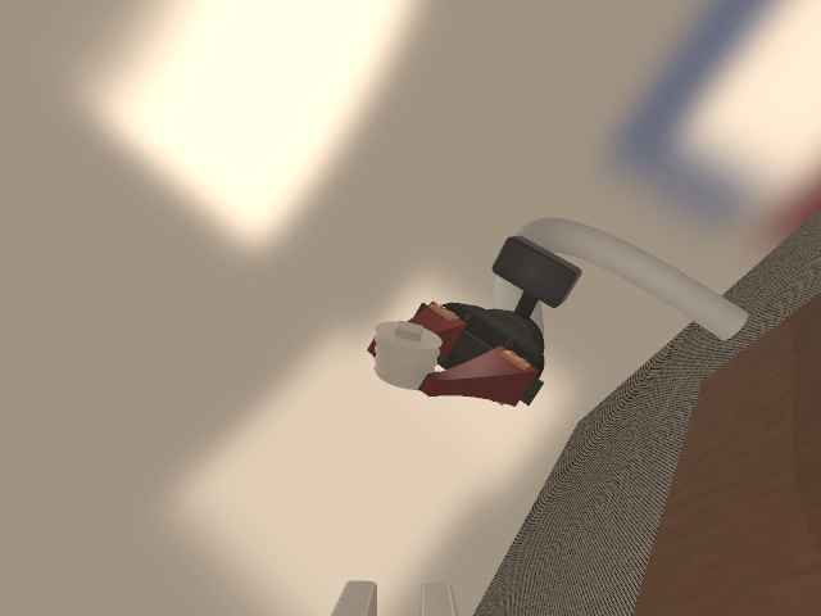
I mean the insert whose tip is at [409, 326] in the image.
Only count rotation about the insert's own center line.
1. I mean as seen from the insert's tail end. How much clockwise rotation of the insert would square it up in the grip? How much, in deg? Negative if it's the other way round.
-25
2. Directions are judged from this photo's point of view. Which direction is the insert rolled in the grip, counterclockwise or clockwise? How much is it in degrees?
25 degrees counterclockwise
